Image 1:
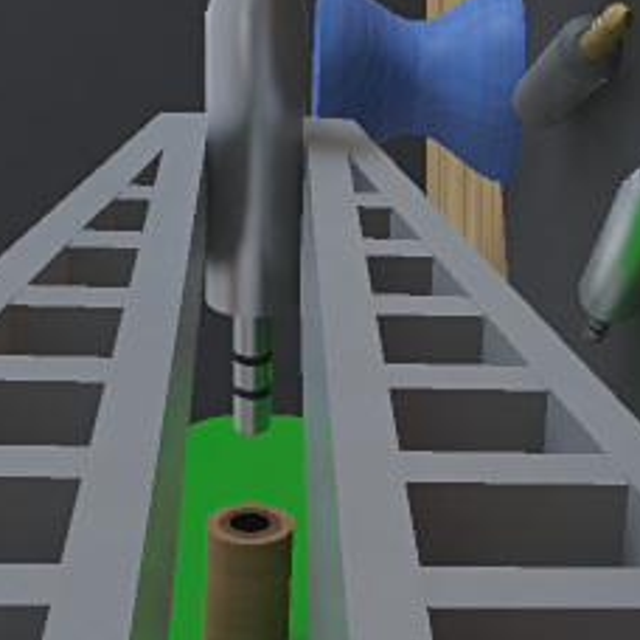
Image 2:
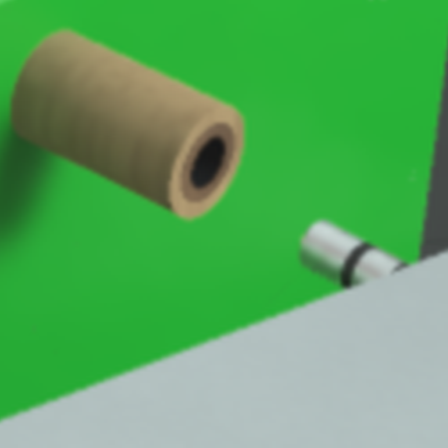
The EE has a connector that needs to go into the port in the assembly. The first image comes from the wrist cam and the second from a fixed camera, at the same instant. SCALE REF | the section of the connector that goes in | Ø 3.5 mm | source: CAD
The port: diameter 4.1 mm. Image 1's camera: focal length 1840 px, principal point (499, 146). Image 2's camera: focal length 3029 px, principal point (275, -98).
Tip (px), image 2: (310, 241)
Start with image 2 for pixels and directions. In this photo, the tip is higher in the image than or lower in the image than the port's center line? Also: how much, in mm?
Lower, 1.8 mm
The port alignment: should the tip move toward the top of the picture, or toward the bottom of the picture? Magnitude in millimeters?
Up, 1.8 mm
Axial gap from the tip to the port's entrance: 11.5 mm
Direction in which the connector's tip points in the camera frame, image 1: [-0.06, 0.93, 0.36]
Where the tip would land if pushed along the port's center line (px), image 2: (179, 177)
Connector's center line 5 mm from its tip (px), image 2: (366, 271)
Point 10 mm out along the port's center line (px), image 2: (320, 216)
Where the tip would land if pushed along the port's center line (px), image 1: (248, 539)
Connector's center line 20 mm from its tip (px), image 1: (254, 236)
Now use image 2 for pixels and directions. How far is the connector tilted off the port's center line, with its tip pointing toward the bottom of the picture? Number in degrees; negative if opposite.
-2
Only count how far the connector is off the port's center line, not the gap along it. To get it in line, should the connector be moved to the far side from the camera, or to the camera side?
To the far side from the camera, 2.7 mm.
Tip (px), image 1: (252, 430)
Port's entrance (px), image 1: (250, 522)
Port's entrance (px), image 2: (207, 162)
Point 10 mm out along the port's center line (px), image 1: (253, 429)
